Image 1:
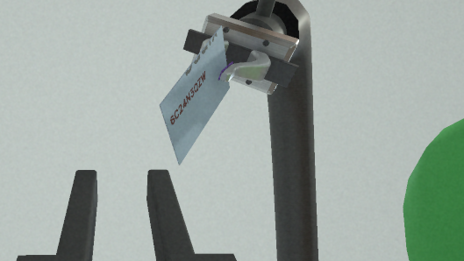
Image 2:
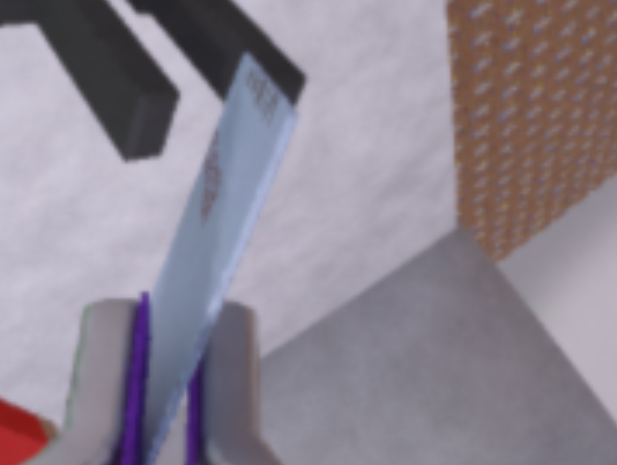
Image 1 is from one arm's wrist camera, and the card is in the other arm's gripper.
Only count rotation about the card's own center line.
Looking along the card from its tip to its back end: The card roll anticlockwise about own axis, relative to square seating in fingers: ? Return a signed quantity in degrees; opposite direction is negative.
20

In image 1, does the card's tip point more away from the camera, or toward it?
Toward

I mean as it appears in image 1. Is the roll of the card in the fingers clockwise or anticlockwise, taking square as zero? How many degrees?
Anticlockwise, 20 deg
